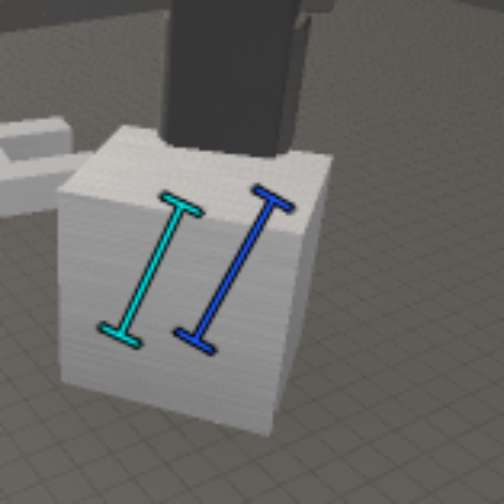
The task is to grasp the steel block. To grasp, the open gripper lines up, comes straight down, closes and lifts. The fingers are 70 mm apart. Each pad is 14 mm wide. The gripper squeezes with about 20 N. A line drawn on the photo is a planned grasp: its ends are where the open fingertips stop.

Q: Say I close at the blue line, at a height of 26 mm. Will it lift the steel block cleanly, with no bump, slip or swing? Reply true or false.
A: true
